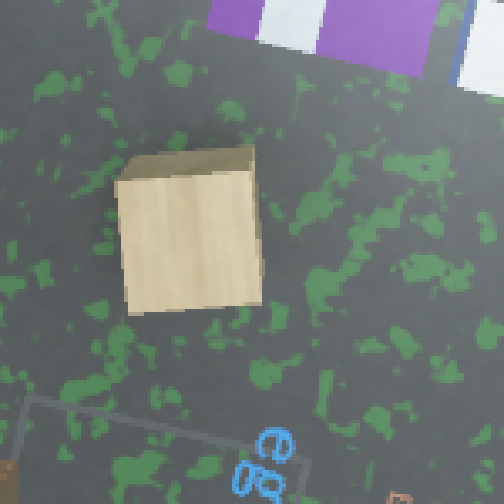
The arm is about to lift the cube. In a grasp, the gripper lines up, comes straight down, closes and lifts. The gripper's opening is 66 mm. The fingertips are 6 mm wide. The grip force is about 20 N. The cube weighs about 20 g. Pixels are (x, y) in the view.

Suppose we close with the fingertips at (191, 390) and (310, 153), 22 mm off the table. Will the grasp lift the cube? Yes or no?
No
